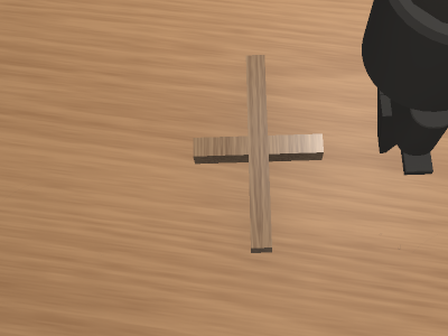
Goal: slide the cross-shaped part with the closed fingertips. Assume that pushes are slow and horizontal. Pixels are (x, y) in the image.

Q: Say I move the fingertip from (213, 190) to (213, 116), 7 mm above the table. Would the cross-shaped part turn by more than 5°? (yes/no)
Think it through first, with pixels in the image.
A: In the image, it goes mostly up.
The center of mass is at (258, 149).
The push's line passes left of the center of mass.
Pushing up, left of the center of mass, turns it clockwise.
Answer: yes
